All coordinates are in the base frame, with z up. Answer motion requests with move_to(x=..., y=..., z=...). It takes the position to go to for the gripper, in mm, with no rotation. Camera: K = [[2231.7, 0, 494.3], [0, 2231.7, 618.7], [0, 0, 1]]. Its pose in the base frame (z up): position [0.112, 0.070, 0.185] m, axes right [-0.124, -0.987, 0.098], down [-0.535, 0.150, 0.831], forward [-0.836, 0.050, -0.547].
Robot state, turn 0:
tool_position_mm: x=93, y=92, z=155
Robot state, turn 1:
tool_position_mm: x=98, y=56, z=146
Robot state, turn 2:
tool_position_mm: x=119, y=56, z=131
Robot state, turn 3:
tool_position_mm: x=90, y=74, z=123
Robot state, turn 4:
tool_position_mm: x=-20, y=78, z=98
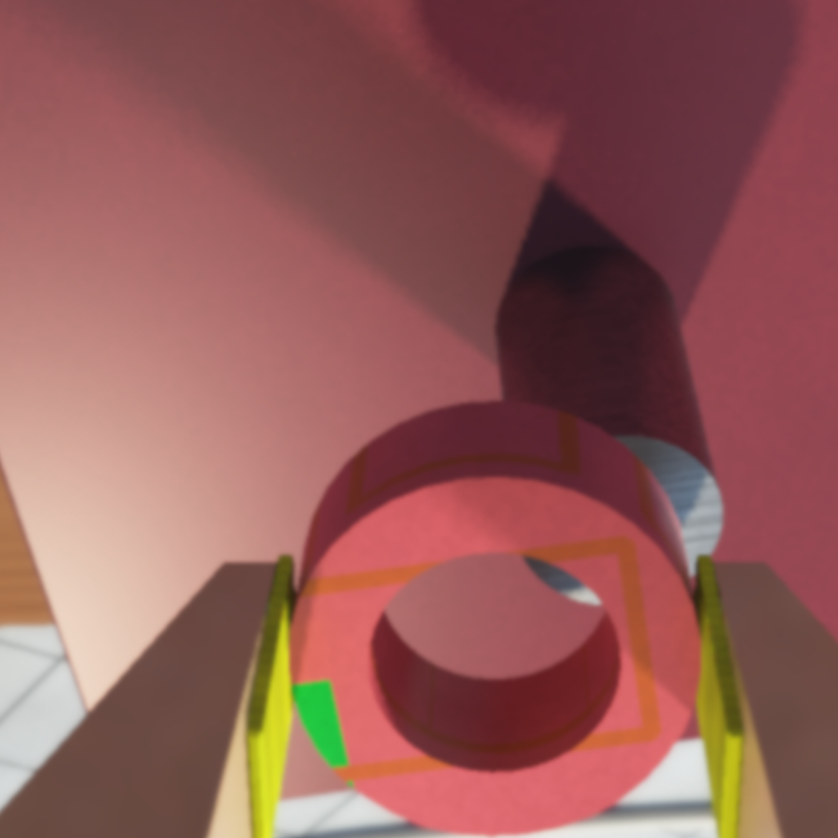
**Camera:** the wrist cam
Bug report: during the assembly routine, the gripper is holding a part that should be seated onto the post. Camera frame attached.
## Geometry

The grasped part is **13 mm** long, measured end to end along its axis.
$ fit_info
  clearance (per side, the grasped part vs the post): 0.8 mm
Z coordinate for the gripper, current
98

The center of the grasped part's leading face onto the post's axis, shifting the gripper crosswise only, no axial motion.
move_to(x=-21, y=68, z=98)
